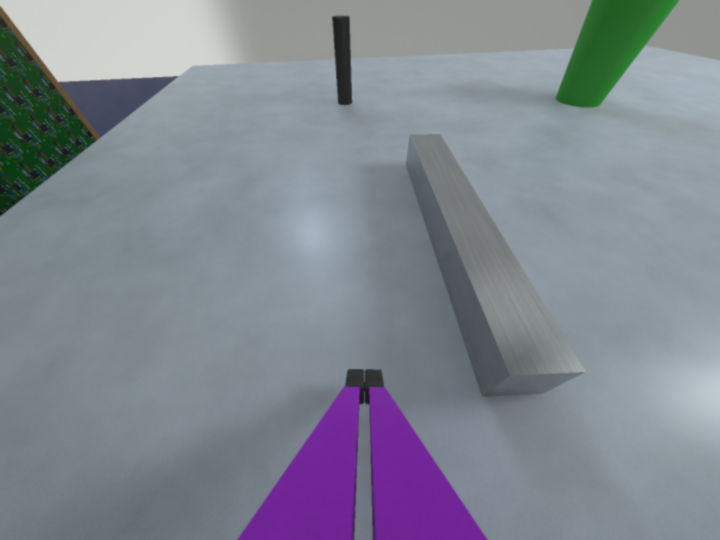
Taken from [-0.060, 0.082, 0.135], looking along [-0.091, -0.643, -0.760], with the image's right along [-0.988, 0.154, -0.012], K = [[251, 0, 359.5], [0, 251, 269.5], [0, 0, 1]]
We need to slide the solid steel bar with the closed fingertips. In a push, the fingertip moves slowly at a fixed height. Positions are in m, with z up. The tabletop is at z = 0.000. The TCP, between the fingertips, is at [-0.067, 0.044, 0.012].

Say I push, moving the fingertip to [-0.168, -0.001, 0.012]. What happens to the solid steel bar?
It slides, and turns counterclockwise by about 20° (seen from above).
